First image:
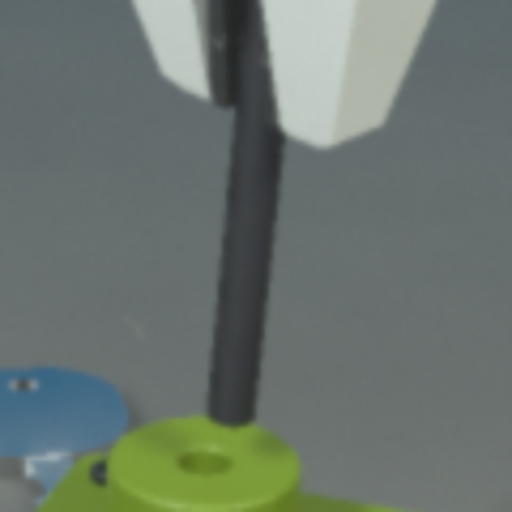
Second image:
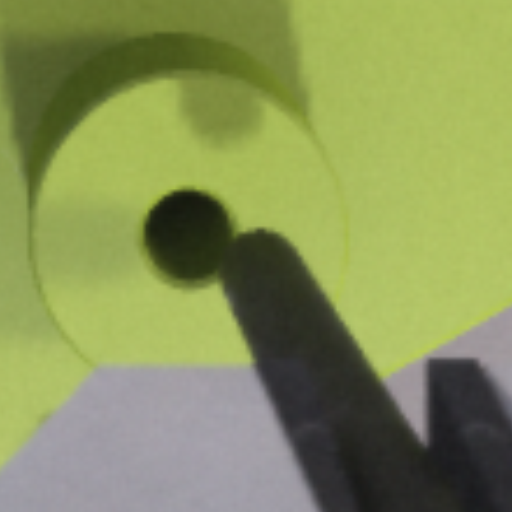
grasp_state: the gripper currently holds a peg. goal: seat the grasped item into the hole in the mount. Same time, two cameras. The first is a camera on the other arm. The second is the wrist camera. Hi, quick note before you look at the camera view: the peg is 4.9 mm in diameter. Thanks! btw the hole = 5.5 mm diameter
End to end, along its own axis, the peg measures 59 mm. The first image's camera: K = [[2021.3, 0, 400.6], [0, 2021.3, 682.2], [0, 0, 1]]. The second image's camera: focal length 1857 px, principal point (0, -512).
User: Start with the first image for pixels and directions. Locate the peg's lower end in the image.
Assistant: (230, 418)
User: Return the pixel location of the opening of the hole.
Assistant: (204, 459)
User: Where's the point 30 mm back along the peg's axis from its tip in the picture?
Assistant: (260, 124)
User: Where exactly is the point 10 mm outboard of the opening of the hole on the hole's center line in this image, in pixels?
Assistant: (206, 371)
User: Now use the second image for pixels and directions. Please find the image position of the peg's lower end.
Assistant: (260, 272)
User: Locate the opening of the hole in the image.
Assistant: (188, 236)
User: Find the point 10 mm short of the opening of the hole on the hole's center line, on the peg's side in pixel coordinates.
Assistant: (203, 291)
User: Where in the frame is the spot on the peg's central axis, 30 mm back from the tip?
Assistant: (358, 452)
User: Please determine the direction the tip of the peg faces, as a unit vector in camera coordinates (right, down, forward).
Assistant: [0.00, 0.16, 0.99]
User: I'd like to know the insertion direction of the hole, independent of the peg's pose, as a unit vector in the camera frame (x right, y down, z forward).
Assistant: [0.02, 0.09, 1.00]
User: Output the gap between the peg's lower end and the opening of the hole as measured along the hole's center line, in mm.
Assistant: 6.3 mm
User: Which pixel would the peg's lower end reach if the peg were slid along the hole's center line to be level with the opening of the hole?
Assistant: (248, 238)
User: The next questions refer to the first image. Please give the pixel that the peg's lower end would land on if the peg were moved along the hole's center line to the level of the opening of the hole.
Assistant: (228, 473)
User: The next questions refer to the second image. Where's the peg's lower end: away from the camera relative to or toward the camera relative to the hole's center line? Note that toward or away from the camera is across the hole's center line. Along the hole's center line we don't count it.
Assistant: Away
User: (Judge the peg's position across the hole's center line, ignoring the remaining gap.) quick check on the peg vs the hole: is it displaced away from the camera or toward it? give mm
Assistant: away from the camera, 1.2 mm
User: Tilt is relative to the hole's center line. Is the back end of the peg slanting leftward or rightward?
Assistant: It slants rightward.
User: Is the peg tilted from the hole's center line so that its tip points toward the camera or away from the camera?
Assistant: Away
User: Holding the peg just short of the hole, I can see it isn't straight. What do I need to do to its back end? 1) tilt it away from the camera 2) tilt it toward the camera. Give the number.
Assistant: 1
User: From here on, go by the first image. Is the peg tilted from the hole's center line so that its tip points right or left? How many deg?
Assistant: Left, 4 degrees
